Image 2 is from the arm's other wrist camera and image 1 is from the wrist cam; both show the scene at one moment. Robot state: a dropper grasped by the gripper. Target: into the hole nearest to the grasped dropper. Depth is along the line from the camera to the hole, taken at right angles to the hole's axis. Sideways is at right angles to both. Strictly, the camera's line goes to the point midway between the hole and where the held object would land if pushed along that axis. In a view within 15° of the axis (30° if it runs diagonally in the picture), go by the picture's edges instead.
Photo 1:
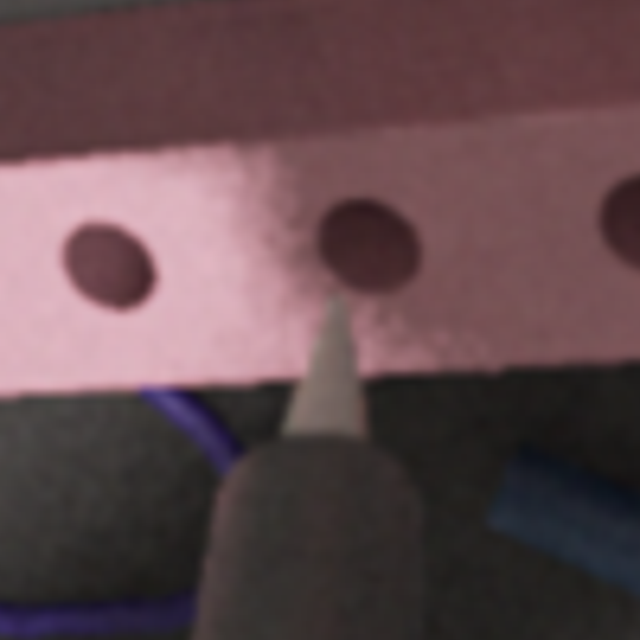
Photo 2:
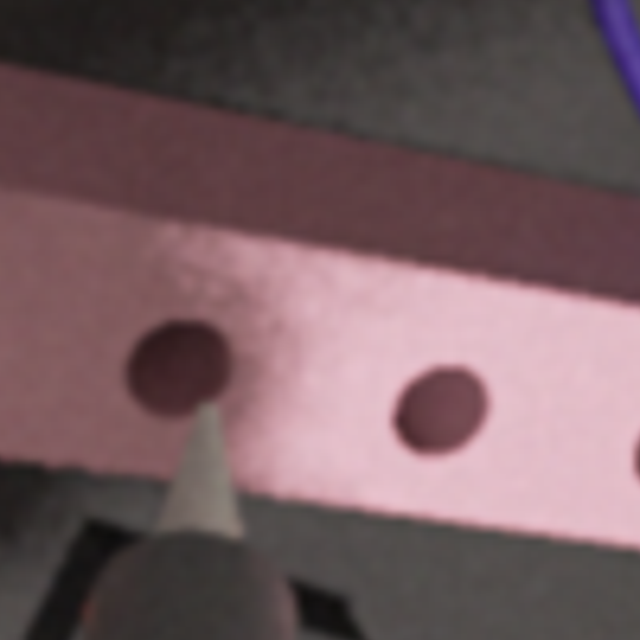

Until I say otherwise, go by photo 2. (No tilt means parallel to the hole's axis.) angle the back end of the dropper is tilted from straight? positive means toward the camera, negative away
+10°
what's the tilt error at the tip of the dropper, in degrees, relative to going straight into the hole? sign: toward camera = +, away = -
-10°
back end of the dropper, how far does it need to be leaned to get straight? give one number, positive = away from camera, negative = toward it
+10°
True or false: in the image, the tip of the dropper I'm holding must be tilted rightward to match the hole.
False
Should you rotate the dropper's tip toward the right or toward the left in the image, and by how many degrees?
Toward the left, 14°
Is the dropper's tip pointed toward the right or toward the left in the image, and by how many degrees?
Toward the right, 14°
